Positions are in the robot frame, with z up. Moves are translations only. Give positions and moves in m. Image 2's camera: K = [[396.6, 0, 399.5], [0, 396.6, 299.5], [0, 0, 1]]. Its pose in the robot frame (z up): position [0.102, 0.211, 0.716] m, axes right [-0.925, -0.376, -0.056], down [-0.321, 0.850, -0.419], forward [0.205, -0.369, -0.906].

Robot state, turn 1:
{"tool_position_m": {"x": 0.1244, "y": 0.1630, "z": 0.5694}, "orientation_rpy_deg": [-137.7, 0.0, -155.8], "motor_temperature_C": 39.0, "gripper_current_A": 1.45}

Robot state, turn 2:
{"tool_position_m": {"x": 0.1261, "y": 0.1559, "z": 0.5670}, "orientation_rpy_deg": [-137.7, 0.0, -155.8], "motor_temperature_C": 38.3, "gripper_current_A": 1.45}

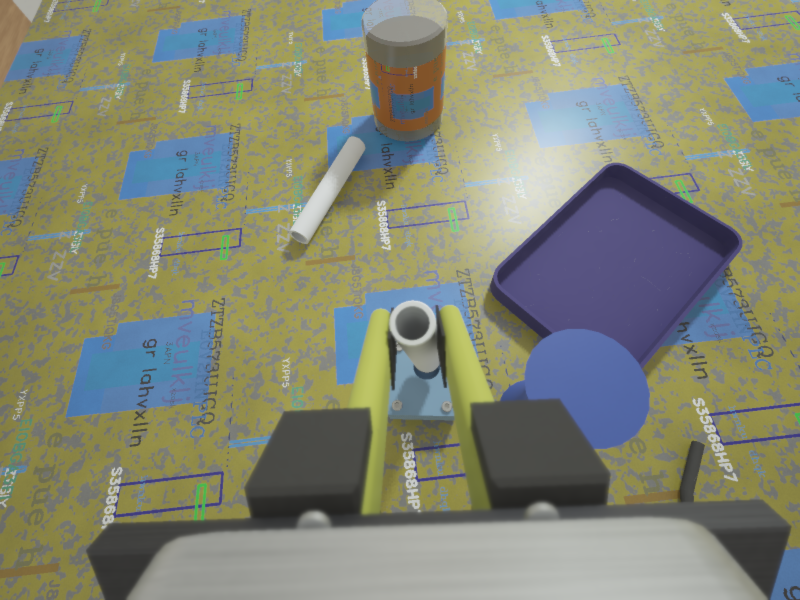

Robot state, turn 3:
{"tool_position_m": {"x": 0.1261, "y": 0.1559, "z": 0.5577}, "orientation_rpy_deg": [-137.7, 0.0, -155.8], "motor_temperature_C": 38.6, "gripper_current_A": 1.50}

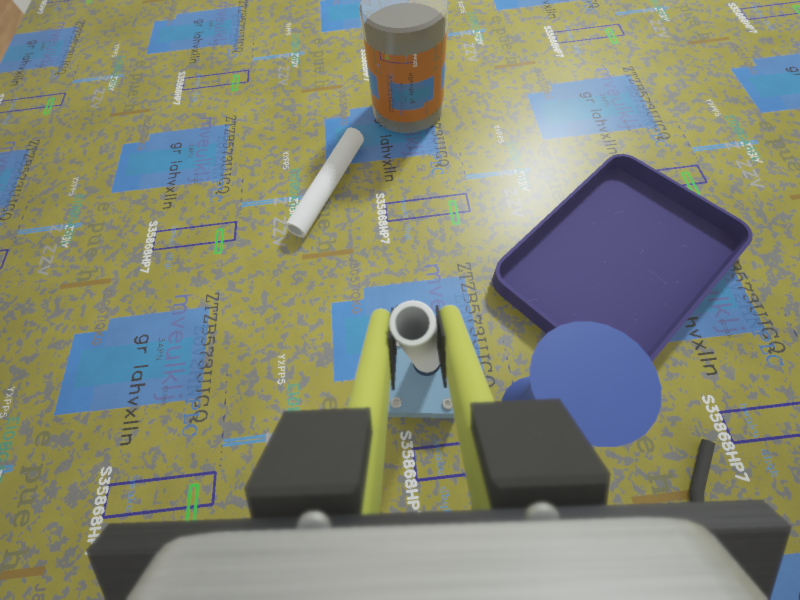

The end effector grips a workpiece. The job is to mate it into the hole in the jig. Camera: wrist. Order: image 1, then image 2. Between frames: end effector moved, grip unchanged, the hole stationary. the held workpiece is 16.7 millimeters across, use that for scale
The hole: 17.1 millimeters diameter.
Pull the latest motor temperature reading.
38.6 C
